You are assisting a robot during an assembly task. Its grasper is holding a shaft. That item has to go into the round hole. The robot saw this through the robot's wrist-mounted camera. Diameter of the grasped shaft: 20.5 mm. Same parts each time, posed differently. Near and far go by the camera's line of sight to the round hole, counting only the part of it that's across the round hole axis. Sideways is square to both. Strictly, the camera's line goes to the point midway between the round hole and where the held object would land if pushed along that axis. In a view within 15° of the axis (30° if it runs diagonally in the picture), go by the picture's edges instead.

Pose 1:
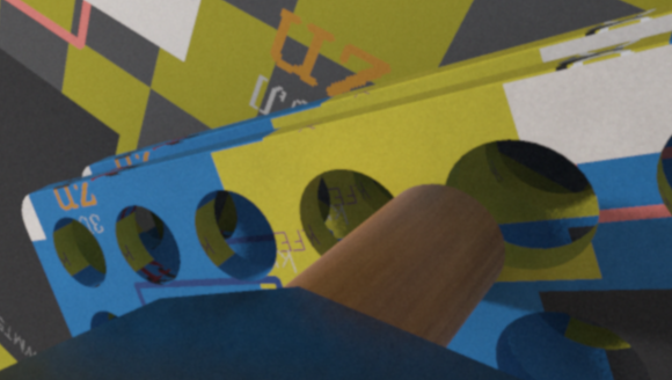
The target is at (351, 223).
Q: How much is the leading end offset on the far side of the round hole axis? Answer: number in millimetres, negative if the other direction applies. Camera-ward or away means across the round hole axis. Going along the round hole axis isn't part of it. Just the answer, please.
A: -10

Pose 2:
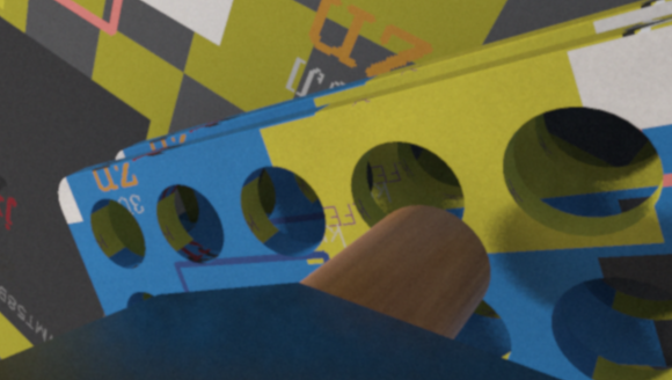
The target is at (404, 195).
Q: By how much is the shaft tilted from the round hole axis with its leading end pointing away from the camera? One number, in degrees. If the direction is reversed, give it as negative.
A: 5
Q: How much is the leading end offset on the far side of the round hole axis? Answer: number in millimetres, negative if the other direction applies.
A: 1

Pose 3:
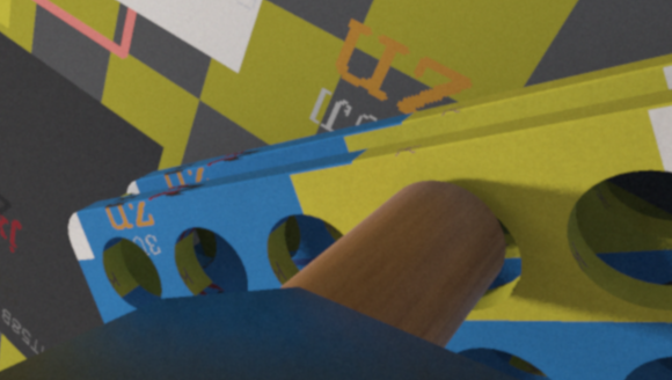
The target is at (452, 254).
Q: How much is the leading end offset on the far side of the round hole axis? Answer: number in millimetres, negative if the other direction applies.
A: -3

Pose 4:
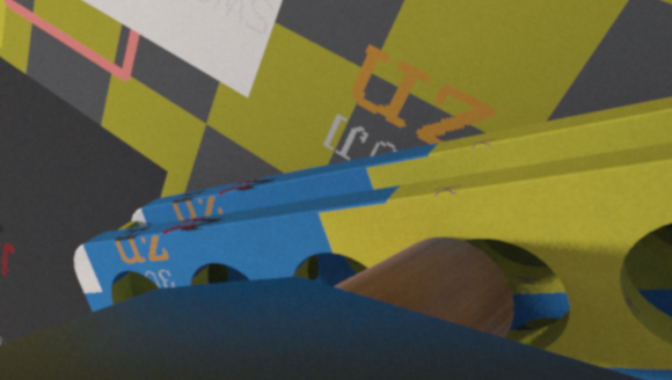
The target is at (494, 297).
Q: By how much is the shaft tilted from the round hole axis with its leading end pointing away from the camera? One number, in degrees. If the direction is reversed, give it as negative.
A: 8
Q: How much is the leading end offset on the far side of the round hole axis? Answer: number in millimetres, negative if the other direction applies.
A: 2
